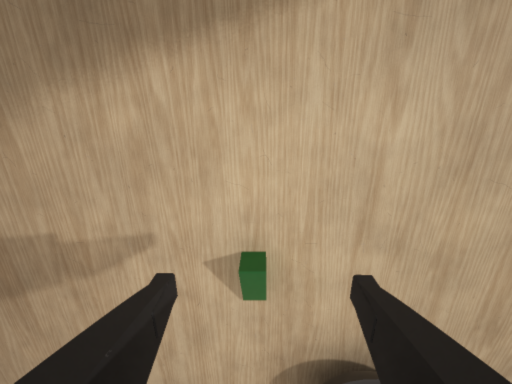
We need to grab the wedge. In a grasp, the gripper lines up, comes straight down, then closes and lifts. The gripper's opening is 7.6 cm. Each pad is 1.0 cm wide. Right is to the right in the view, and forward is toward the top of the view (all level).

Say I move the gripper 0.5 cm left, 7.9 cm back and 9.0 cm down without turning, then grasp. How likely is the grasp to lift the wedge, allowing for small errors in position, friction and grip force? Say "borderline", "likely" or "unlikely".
borderline
